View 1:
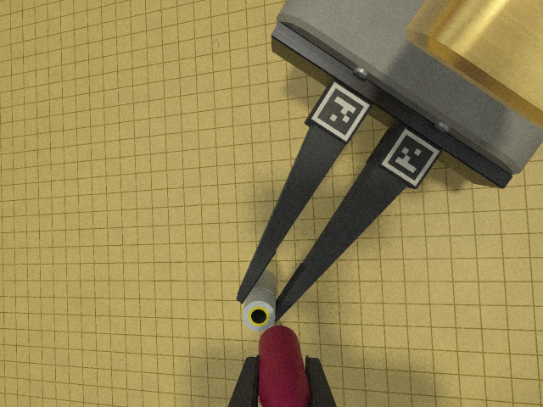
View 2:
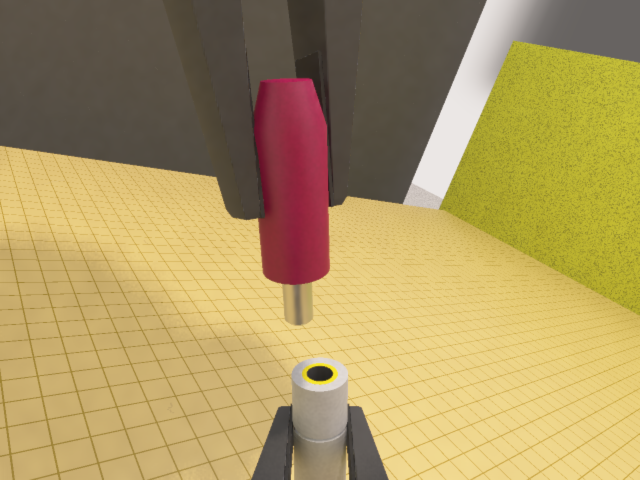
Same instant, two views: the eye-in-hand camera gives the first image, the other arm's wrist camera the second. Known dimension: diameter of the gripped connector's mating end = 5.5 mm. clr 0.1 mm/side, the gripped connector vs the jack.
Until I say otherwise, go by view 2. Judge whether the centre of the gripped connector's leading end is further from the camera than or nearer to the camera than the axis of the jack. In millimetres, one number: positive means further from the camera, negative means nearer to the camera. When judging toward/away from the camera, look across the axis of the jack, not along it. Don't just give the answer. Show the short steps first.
View 2: leading end at (299, 320), jack at (319, 373)
View 1: leading end at (276, 328), jack at (258, 316)
Let g be the gap along the axis, d the offset away from view 2's camera, and s the offset to the right in view 2
s ≈ -4.1 mm
In view 2 it looks 9.7 mm out along the axis: 0.82 g + 0.57 d + 0.01 s = 9.7
In view 1 it looks 3.1 mm out along the axis: 0.44 g + 0.83 d - 0.35 s = 3.1
Solving: g = 16.6 mm, d = -6.8 mm
=> -6.8

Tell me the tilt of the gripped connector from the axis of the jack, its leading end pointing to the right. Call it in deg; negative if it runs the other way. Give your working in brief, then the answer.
Leading end at (299, 320)
30 mm back along its center line: (290, 164)
If it were straight, that would be at (296, 161)
The difference has a component of 5.3 px to the left
At about 6.03 px/mm, that's 5.3 / 6.03 = 0.9 mm
Its rear end leans asin(0.9 / 30) = 2° that way, so its leading end points to the right
=> 2

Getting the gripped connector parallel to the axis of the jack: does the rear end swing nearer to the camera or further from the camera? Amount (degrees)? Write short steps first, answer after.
If it were straight, the gripped connector would be seen about 61° from end-on
It's seen about 57° from end-on
Its rear end leans 61 - 57 = 4° nearer to the camera, so its leading end points further from the camera
=> 4 degrees further
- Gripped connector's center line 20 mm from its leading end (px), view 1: (280, 360)
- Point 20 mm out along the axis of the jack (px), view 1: (254, 344)
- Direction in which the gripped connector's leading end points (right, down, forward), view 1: [-0.04, -0.11, 0.99]
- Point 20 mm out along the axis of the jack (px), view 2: (319, 288)
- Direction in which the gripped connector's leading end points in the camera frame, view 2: [0.03, 0.92, 0.40]
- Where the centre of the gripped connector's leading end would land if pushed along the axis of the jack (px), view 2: (300, 394)
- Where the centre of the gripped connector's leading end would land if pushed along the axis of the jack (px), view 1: (277, 307)
